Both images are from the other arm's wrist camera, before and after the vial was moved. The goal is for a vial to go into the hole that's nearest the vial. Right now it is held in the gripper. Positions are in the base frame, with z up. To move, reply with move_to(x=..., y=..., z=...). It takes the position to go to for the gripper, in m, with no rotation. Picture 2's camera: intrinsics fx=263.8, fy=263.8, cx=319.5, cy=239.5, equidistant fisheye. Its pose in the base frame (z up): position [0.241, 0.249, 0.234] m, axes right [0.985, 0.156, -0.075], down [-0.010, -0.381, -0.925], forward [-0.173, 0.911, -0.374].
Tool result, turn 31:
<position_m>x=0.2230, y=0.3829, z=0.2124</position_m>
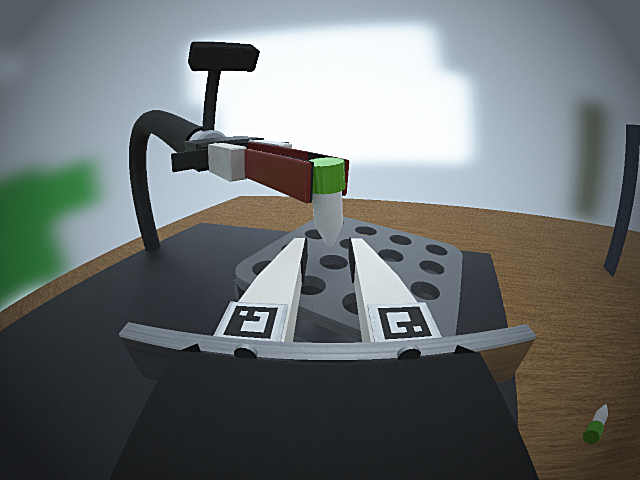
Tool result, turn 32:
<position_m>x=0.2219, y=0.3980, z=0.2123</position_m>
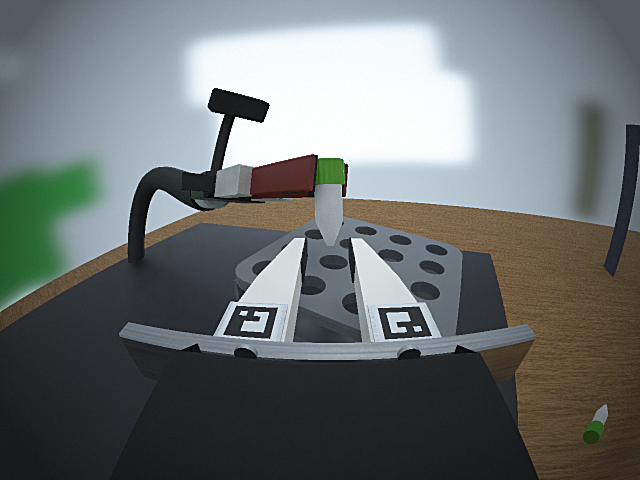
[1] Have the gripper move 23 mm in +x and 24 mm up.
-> move_to(x=0.2449, y=0.3980, z=0.2363)
